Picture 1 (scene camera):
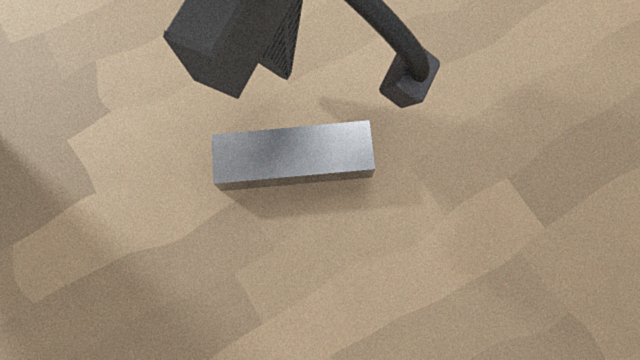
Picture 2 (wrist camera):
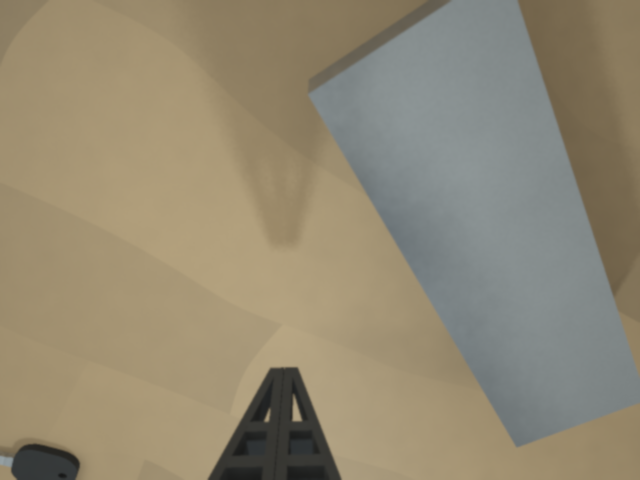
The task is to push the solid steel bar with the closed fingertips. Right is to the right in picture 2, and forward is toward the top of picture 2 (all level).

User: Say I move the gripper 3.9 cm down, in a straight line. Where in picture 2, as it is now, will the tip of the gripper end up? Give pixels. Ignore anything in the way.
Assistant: [290, 301]

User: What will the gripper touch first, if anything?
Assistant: The table
